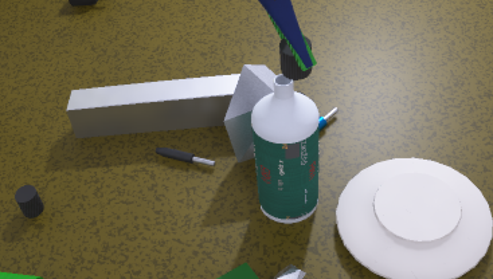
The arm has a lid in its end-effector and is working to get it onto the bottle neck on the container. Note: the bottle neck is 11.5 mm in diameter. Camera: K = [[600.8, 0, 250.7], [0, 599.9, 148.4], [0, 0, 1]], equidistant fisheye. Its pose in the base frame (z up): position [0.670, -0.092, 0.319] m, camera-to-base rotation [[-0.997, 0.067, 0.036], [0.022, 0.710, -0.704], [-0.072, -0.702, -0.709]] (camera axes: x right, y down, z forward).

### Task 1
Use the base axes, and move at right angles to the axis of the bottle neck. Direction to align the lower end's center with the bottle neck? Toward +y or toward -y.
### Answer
-y
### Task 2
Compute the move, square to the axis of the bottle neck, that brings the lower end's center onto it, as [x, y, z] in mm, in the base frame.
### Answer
[7.1, -7.9, 0.0]
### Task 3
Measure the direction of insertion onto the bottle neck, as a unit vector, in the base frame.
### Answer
[0.00, 0.00, -1.00]
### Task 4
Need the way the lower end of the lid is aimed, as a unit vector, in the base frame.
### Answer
[-0.01, -0.13, -0.99]
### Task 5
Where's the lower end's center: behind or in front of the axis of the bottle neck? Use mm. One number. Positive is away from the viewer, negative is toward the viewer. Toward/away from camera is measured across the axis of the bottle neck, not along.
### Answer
-7.5
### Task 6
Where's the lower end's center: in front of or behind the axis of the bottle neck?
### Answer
In front
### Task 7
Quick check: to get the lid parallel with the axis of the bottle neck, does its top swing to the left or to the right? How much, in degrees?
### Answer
0.4° right
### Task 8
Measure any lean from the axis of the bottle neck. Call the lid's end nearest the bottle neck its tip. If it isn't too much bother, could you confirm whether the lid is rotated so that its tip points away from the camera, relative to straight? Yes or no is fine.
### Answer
Yes
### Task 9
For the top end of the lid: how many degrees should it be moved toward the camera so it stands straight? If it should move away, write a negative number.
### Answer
-7.4°
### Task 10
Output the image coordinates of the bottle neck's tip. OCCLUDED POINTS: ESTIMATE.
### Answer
(283,80)
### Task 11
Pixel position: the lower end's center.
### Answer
(296,69)
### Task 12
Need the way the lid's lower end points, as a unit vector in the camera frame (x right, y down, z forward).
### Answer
[0.08, 0.60, 0.79]
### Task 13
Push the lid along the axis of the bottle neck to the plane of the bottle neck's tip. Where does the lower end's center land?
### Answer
(296,88)
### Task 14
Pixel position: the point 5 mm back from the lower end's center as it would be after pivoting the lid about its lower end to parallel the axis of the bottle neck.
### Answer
(296,61)
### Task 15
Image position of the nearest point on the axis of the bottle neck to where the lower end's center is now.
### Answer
(282,61)
